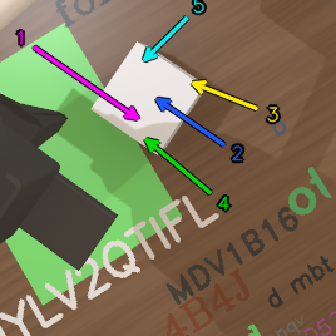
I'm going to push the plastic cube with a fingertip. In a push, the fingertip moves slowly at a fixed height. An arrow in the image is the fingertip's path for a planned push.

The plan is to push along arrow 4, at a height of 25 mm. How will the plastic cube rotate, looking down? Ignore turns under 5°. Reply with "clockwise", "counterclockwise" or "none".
clockwise
